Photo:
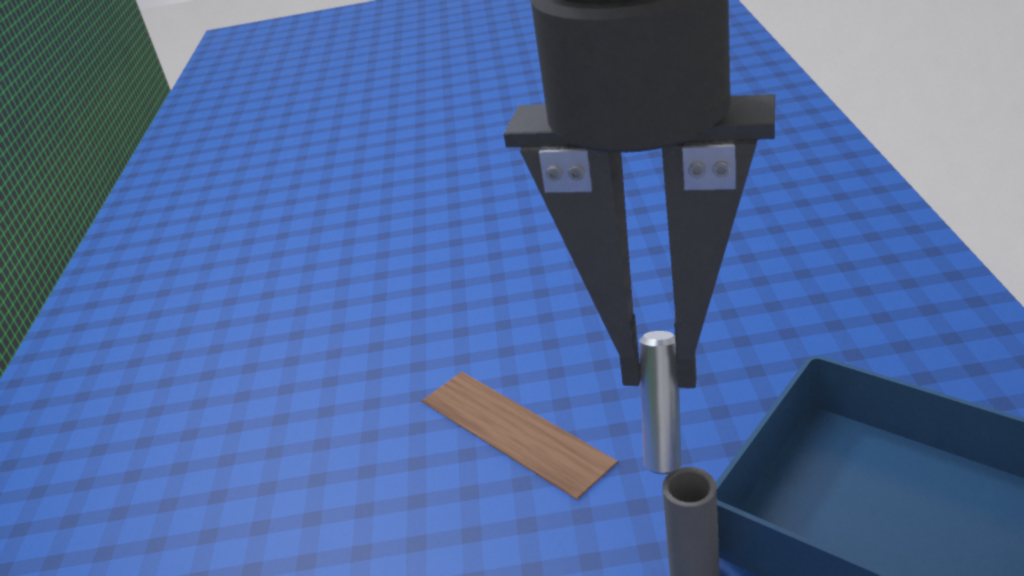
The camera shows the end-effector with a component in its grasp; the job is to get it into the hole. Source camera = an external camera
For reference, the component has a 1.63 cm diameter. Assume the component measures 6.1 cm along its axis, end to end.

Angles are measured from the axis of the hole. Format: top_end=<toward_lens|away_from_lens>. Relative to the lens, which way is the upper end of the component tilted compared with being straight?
top_end=away_from_lens
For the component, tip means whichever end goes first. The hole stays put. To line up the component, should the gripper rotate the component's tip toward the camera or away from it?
Rotate the tip 21.1° away from the camera.
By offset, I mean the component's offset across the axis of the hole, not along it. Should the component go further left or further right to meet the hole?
right
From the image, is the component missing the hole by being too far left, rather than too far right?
Yes
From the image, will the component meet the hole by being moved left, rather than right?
No
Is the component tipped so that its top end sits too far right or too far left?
right
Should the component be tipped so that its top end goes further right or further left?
left
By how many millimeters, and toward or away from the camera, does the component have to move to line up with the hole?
8.5 mm toward the camera.
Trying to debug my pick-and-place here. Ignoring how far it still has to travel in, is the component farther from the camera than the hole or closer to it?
Farther
